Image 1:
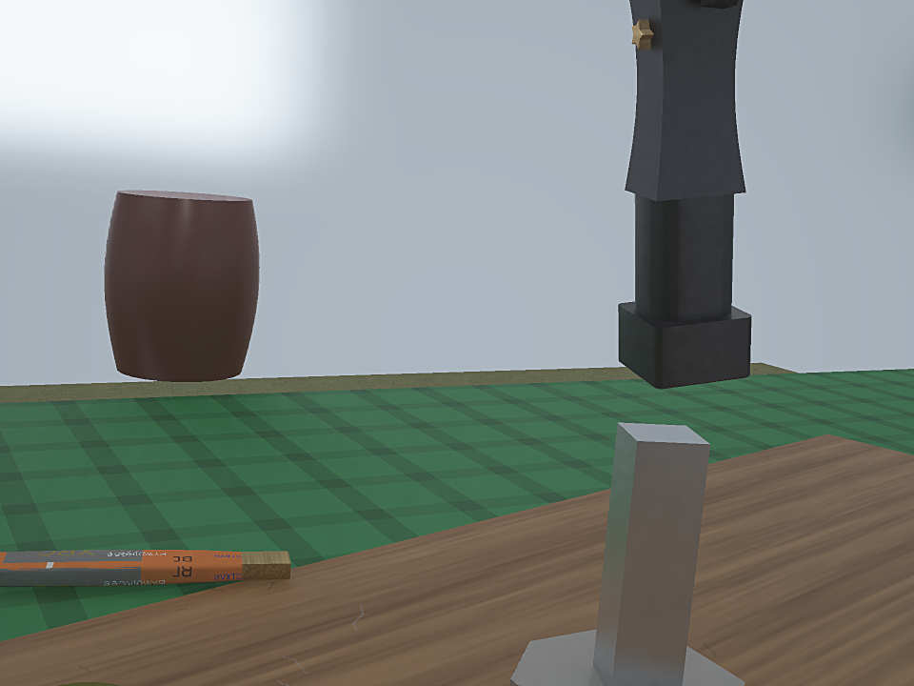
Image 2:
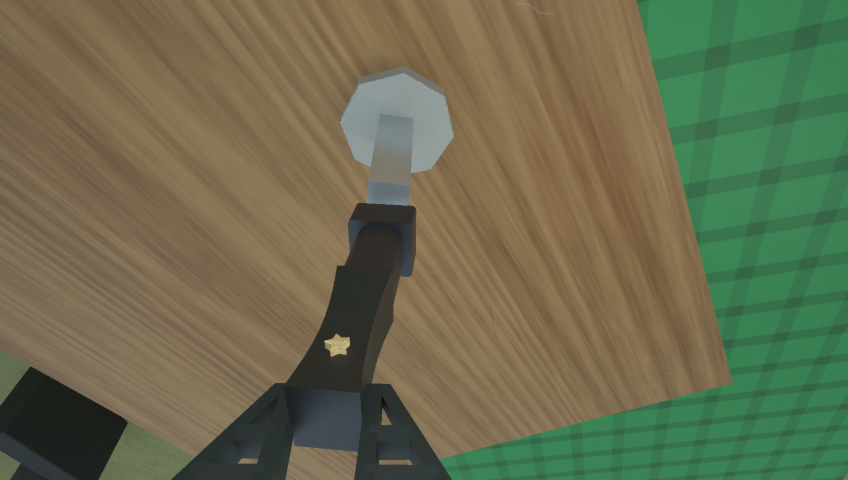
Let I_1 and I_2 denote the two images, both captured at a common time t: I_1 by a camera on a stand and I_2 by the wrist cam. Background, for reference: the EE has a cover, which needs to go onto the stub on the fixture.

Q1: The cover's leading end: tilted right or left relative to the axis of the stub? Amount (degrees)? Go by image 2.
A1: Right, 6.1°
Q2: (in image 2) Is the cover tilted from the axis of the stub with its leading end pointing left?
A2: No
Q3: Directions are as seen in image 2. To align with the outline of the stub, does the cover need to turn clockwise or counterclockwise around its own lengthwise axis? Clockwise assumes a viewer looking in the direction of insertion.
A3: Clockwise
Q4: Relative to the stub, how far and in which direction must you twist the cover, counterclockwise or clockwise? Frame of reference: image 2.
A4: Twist it 7.7° clockwise.
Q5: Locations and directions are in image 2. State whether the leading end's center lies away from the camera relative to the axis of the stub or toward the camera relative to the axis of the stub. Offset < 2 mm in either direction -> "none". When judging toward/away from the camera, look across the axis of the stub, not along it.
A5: Away
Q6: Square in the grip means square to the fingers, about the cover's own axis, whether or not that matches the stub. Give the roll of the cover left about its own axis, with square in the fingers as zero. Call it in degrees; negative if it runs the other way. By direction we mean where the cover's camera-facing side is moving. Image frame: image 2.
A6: -0.4
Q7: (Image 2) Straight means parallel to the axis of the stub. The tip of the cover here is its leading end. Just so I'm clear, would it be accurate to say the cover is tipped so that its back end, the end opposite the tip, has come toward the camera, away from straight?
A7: Yes
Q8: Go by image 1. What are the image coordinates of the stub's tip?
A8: [662, 433]
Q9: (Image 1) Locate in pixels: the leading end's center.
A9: [682, 368]
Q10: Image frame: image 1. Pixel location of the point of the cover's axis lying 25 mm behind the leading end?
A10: [683, 245]
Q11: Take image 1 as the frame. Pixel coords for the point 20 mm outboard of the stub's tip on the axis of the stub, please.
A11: [673, 334]
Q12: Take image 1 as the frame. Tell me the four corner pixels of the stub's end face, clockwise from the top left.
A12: [617, 422], [686, 425], [710, 444], [637, 441]
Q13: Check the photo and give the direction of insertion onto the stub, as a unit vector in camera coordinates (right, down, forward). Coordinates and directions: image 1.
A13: [-0.07, 0.98, 0.17]
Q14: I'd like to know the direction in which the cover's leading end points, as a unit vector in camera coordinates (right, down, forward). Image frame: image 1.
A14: [0.05, 0.96, 0.29]
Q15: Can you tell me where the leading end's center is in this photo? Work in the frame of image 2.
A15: [386, 230]
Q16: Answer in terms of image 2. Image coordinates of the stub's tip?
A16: [387, 200]
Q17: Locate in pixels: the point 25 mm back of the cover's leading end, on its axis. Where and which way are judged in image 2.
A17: [373, 272]
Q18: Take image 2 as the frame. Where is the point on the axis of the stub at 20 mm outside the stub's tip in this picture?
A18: [383, 236]
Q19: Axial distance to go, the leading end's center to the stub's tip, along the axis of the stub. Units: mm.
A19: 13.1 mm
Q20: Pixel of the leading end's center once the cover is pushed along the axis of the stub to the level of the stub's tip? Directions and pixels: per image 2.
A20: [389, 207]
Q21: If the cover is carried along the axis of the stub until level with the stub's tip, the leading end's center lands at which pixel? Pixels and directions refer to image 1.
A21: [675, 432]
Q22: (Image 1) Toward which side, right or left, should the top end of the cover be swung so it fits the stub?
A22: right
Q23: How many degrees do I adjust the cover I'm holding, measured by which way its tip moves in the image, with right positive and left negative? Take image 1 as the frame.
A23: -5.5°
